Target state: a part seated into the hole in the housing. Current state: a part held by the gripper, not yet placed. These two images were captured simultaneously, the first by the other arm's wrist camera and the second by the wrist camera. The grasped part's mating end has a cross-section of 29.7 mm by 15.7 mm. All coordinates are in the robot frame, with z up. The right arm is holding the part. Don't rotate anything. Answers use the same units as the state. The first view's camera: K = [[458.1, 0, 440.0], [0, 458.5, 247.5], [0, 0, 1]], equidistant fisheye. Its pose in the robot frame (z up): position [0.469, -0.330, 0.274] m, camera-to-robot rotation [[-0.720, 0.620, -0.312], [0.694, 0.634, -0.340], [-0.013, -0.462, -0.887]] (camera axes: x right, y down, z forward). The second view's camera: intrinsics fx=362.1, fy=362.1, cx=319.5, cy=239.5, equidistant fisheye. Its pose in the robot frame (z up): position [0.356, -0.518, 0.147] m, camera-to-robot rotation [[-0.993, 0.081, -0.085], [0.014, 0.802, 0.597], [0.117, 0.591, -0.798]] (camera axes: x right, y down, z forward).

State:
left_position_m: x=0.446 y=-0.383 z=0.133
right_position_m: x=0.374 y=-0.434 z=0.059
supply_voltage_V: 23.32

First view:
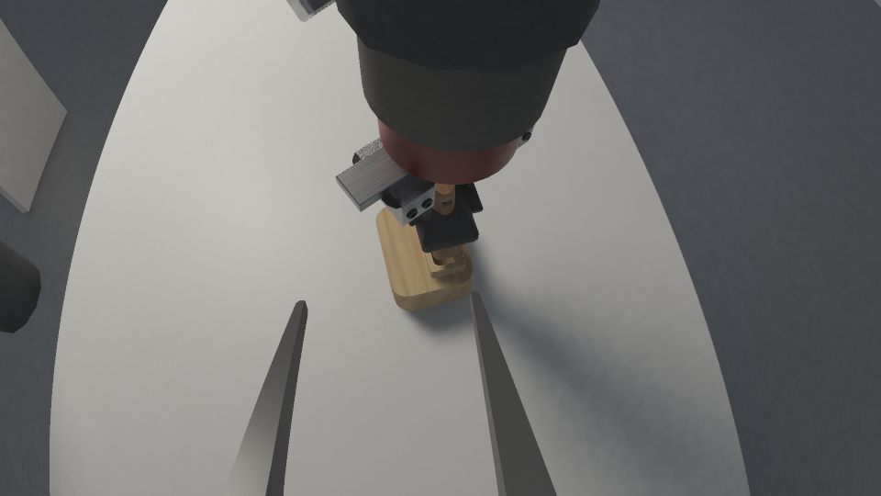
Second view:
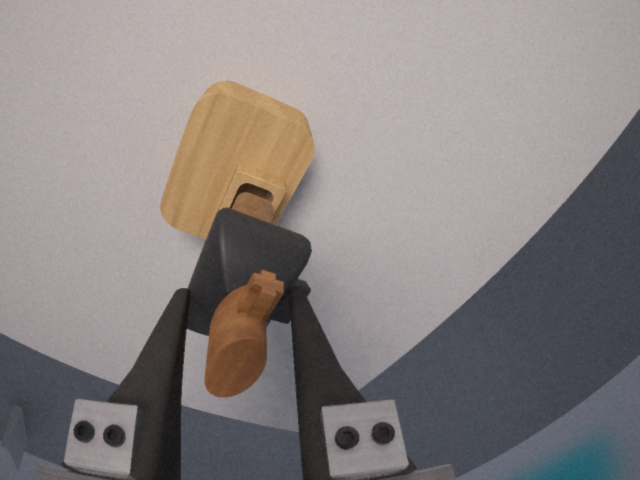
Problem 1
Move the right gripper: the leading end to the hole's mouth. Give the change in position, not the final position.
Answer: x=0.000 y=0.000 z=-0.006
